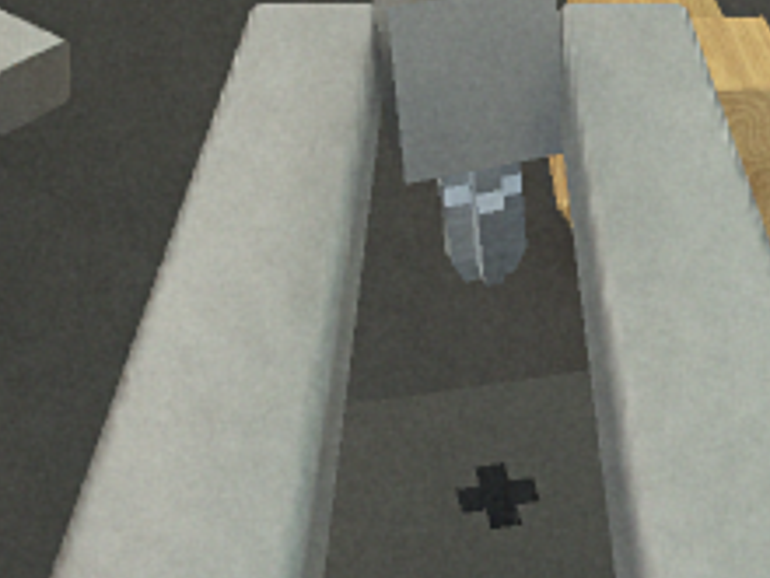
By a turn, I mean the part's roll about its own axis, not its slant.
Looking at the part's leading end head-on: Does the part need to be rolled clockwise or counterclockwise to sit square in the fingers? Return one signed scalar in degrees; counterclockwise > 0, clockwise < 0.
14
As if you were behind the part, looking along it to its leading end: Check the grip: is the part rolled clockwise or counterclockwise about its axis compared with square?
Counterclockwise
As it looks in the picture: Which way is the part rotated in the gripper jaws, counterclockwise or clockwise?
Counterclockwise
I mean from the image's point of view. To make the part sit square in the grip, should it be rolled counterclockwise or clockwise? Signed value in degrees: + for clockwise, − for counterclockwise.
14
